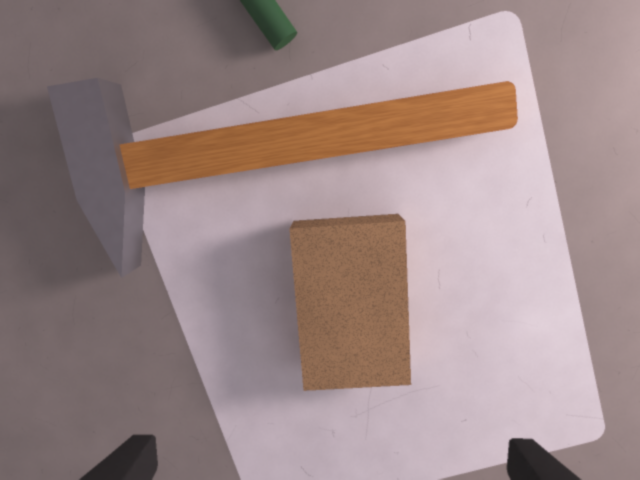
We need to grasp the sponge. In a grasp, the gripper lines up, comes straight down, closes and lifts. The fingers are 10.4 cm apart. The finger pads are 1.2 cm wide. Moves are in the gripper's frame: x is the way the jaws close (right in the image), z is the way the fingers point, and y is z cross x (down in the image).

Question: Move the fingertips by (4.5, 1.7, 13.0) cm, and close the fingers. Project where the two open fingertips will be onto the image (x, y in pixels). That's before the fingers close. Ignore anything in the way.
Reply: (319, 331) and (499, 331)

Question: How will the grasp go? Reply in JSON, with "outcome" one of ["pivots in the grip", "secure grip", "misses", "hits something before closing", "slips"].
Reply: {"outcome": "misses"}
